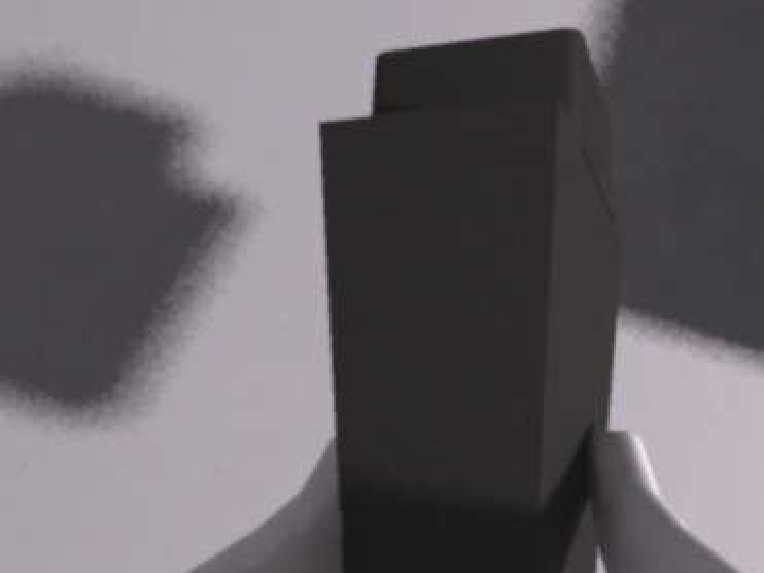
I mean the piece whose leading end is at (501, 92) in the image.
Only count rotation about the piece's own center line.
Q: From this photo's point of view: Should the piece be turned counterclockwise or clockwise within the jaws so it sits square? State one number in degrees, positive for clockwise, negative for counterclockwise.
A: 14
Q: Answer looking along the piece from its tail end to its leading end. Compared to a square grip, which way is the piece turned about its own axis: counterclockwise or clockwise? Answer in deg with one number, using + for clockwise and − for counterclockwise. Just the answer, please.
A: -14
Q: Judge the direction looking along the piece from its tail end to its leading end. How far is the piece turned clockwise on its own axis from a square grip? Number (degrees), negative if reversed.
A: -14
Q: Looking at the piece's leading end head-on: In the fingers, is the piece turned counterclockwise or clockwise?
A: clockwise
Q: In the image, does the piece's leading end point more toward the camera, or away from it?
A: away
